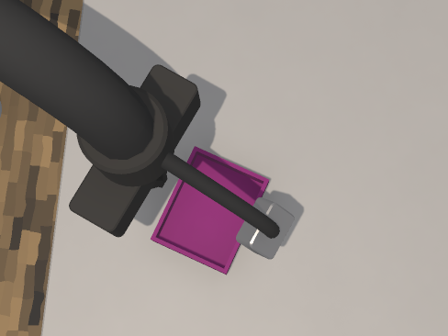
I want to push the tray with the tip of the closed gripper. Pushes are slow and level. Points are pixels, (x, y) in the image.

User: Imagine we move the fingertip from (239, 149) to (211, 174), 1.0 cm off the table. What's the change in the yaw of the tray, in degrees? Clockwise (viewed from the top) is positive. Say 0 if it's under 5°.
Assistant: -8
